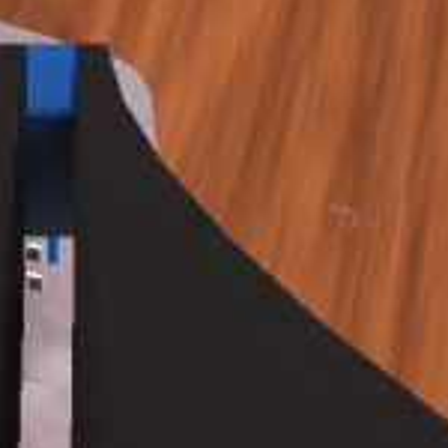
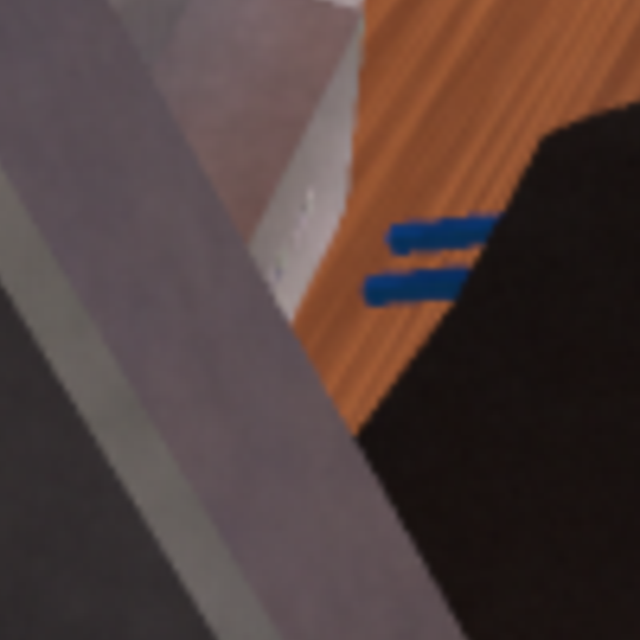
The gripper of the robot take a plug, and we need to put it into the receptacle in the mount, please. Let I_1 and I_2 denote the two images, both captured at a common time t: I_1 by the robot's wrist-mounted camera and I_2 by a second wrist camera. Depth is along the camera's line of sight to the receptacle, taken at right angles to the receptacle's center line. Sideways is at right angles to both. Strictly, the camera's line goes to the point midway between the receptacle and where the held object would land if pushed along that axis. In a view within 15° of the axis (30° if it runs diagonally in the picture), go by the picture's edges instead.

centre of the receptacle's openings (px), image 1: [35, 267]
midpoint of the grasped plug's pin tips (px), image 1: [53, 246]
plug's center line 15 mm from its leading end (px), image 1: [50, 124]
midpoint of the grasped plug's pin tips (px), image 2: [380, 265]
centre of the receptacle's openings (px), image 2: [291, 242]
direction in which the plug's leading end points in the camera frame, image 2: [-0.91, 0.11, 0.40]
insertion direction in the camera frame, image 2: [-0.96, -0.29, 0.08]
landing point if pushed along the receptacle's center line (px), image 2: [292, 238]
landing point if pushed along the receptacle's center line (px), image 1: [33, 265]
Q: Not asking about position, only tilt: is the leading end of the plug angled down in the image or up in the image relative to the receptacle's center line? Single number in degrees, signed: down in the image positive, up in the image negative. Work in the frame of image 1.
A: 24
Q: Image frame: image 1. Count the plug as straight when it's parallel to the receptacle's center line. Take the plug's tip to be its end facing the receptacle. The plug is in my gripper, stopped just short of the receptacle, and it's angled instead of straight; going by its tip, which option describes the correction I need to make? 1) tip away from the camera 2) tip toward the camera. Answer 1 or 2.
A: 2
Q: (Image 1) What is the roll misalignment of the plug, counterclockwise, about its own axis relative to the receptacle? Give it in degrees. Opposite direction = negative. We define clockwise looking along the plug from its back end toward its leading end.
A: -3
